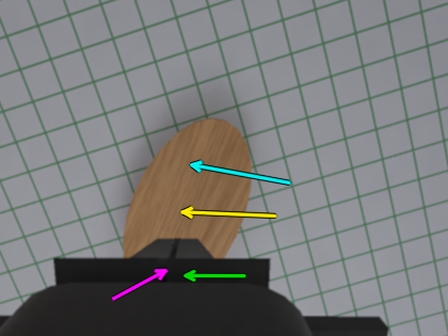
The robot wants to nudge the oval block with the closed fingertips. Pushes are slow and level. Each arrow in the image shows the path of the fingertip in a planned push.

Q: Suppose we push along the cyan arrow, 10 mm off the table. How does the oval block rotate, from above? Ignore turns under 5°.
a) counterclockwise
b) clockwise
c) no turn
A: a
